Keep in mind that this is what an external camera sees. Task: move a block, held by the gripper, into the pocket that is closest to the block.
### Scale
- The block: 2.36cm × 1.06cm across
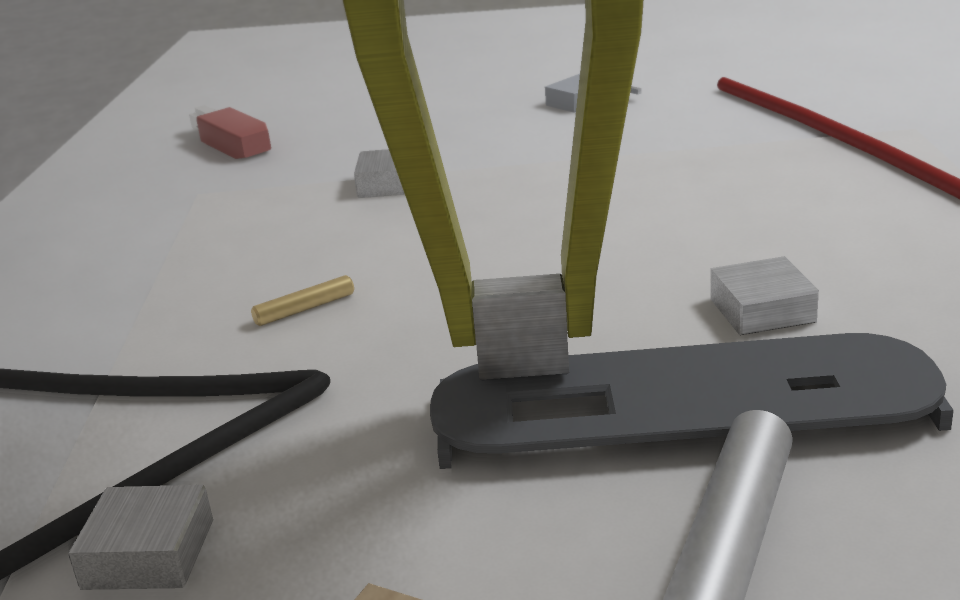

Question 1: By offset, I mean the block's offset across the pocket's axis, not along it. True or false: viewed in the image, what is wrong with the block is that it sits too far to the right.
False

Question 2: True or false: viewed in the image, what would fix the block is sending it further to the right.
True

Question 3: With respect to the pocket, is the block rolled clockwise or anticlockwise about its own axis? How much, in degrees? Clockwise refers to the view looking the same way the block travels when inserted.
0 degrees

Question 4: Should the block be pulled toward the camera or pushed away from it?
pulled

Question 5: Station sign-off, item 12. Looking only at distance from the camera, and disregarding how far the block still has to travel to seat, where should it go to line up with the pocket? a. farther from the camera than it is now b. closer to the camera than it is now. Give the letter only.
b

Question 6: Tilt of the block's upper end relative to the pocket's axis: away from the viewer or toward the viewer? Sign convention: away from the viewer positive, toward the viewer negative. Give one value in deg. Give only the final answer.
1
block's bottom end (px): [523, 368]
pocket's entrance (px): [559, 402]
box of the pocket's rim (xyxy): [511, 387, 609, 418]
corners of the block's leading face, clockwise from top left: [481, 362], [564, 356], [566, 374], [482, 380]
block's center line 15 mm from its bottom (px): [520, 318]
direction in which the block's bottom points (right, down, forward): [0.08, 0.89, 0.45]
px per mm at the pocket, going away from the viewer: 2.1
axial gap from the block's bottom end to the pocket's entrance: 1.7 mm
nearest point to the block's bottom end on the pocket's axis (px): [559, 397]
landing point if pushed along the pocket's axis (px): [523, 373]
